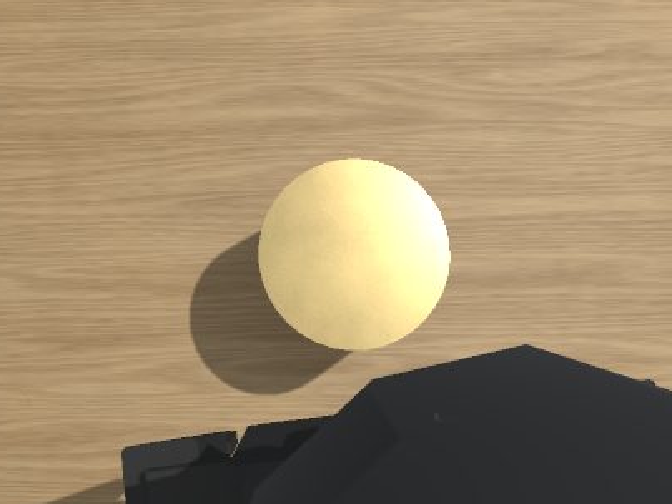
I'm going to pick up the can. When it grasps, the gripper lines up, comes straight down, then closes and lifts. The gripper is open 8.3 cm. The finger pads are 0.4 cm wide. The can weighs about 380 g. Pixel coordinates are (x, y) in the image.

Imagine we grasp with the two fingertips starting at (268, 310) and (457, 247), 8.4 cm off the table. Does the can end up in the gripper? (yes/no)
yes
